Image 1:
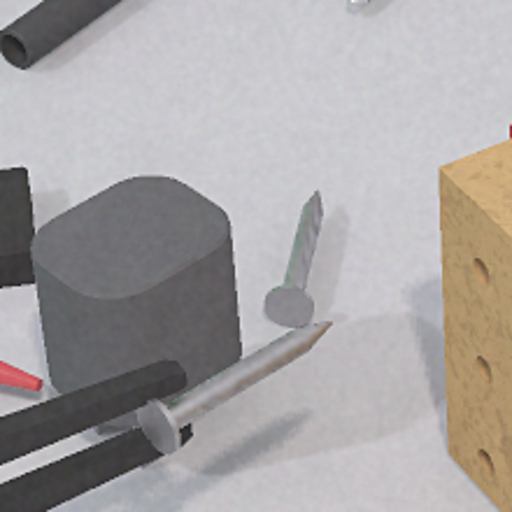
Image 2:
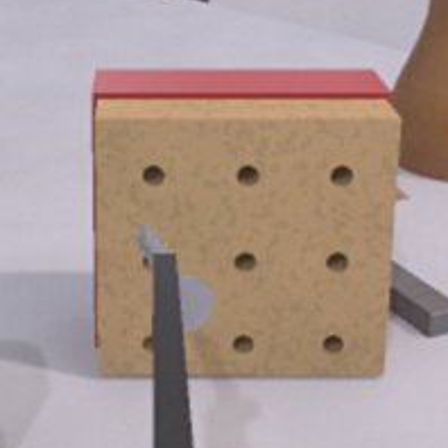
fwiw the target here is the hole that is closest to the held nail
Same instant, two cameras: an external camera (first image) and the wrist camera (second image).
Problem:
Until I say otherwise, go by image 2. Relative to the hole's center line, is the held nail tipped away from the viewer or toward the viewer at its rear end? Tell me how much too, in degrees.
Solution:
1 deg toward
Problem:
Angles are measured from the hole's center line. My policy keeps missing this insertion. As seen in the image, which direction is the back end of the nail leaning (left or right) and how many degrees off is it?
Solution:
Right, 12 degrees
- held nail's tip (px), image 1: (331, 322)
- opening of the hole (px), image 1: (481, 272)
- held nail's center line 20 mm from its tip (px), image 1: (237, 378)
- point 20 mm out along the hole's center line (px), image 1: (378, 315)
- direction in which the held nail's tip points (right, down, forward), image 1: [0.73, -0.40, 0.56]
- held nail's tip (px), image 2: (140, 224)
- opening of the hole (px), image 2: (153, 176)
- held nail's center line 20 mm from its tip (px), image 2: (163, 264)
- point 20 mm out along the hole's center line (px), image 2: (154, 210)
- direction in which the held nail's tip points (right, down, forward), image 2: [-0.21, -0.23, 0.95]
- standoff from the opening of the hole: 27.3 mm
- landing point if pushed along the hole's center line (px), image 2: (141, 176)
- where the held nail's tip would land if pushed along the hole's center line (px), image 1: (473, 264)
